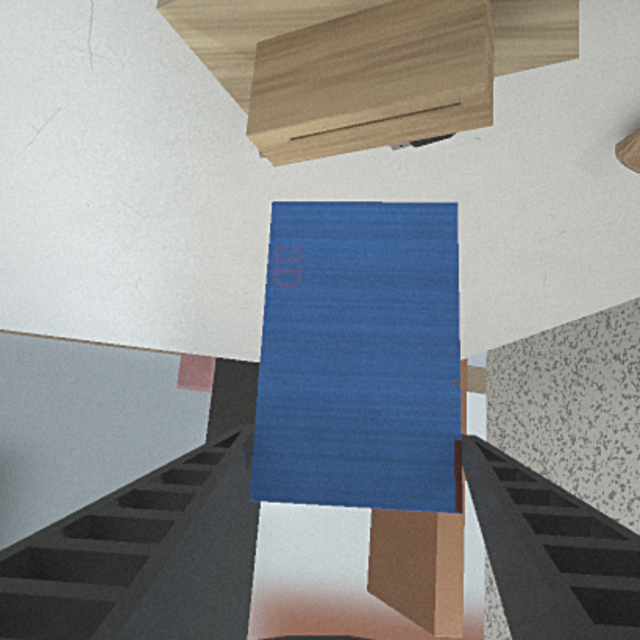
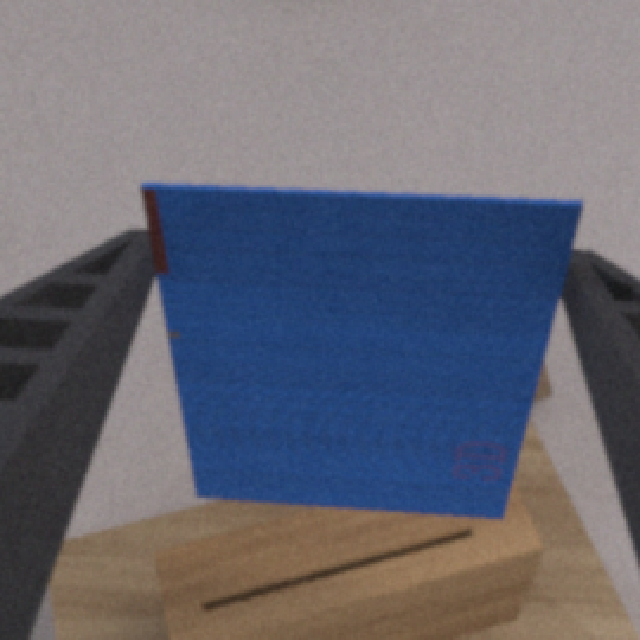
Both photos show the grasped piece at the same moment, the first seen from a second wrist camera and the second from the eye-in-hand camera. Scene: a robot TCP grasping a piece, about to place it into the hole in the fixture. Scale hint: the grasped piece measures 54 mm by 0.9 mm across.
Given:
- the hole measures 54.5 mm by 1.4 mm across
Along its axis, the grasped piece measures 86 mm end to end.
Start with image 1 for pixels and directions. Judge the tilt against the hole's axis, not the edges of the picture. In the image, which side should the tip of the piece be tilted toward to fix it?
Right
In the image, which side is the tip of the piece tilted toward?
Left
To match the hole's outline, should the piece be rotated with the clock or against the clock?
against
